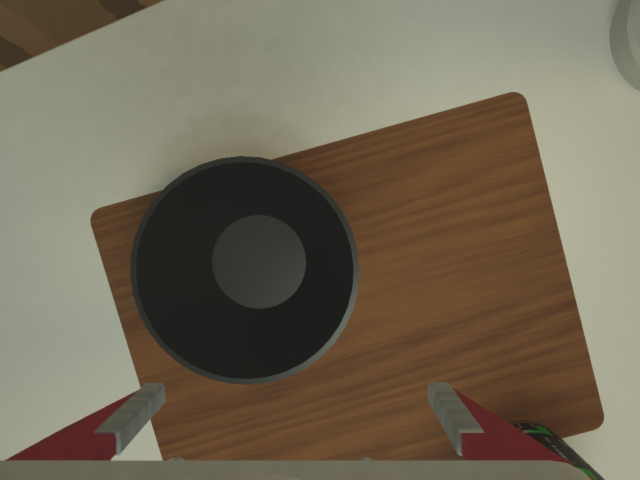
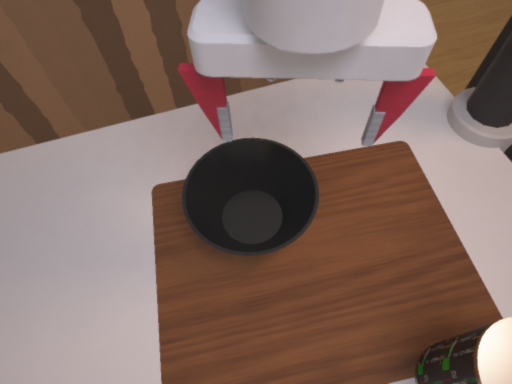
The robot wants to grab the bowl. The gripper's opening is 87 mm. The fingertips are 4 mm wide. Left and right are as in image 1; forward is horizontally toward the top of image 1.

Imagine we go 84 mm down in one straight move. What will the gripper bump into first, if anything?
Nothing
